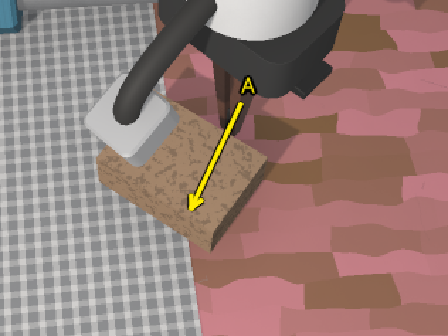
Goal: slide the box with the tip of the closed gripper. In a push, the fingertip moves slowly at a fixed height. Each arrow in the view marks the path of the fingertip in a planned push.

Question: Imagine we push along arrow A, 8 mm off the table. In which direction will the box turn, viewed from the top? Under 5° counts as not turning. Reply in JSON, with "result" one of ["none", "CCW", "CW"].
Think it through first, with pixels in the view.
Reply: The push goes from [240, 104] to [191, 208].
In the view, it goes mostly down.
The center of mass is at [181, 169]. Projected to the push's height, it's at [180, 175].
The push's line passes right of the center of mass.
Pushing down, right of the center of mass, turns it clockwise.
Answer: {"result": "CW"}
